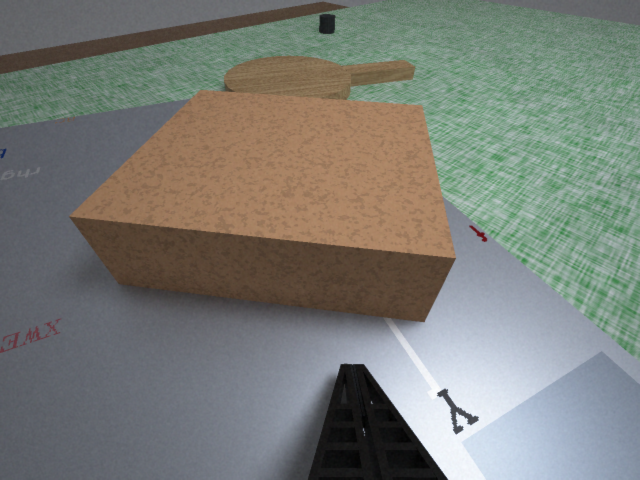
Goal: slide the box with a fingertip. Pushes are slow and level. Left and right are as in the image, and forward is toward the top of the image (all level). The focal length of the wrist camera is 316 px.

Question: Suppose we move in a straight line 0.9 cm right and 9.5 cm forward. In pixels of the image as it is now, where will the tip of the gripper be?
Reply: [355, 213]

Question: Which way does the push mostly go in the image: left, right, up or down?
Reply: up

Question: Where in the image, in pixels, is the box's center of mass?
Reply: [290, 183]

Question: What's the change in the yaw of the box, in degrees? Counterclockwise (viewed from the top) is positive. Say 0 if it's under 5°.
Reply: 23

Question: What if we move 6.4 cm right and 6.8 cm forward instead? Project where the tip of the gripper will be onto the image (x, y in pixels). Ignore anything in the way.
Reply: [459, 246]

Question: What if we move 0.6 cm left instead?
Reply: [336, 369]

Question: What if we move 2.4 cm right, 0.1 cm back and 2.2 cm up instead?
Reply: [426, 348]
